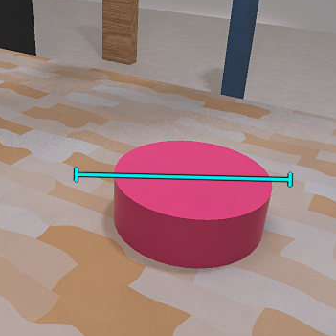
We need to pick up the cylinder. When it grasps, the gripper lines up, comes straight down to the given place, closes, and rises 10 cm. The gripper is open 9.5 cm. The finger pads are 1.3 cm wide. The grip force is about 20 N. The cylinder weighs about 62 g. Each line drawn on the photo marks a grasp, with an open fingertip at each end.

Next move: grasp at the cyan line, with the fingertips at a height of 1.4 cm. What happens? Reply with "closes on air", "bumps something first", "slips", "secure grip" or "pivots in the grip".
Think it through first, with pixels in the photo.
Open fingertips: (76, 174) and (290, 179)
Way in: clear.
The fingers overlap it by 0.8 cm from their tips.
Width at the pads: 6.2 cm
Once gripped, the pads press on it about 10° from head-on.
Weight: about 62 g
Center of mass: (189, 196), 1.1 cm horizontally from the middle of where it's gripped
The pads can hold that.
Answer: secure grip
